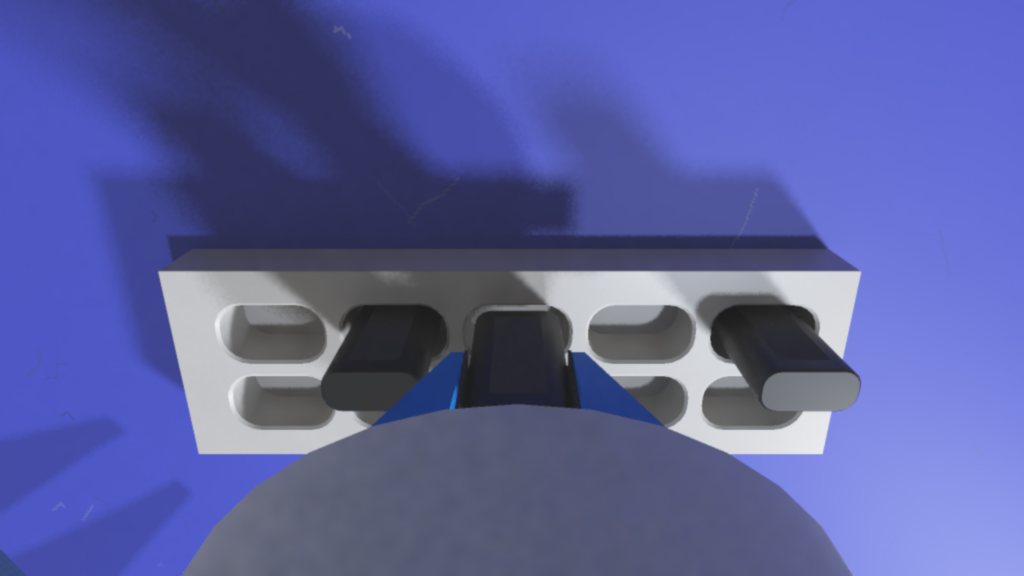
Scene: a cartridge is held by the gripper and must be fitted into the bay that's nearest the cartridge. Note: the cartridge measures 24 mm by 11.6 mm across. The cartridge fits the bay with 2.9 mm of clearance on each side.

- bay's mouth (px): (517, 334)
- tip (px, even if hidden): (517, 328)
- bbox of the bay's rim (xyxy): [465, 306, 569, 361]
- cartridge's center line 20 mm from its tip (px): (517, 363)
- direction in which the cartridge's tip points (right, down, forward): [0.00, -0.37, 0.93]
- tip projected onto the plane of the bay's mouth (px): (517, 326)

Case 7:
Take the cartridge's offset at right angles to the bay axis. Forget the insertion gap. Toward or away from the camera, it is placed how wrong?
Too much toward the camera

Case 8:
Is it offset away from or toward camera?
Toward

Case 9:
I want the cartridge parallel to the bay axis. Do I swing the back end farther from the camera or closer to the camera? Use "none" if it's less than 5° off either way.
none
